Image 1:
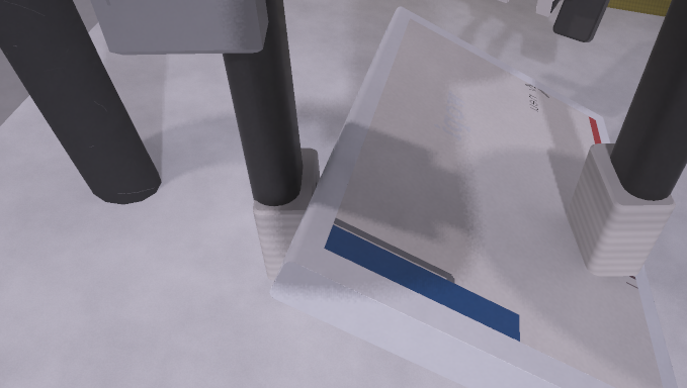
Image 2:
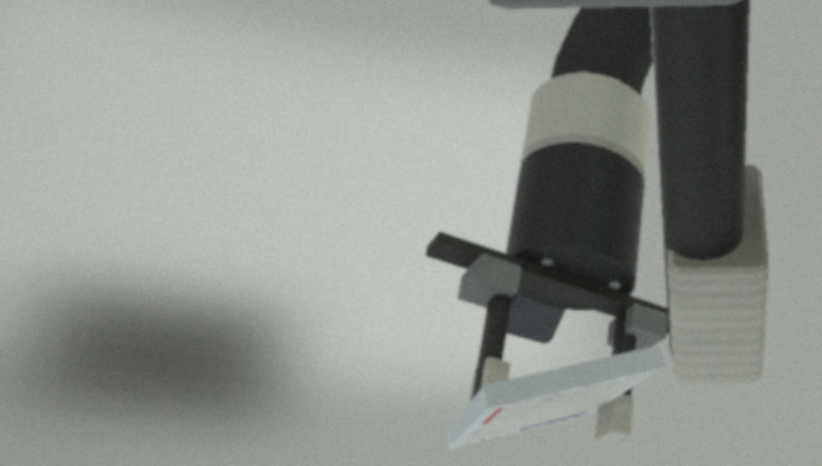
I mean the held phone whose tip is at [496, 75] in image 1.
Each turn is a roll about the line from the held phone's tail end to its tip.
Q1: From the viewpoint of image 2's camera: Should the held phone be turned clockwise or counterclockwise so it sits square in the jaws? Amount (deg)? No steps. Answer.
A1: Clockwise, 26°

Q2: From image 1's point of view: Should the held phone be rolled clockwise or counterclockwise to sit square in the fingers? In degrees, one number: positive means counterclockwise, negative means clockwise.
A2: +26

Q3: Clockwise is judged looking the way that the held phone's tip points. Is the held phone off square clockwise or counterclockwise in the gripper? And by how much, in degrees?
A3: Clockwise, 26°
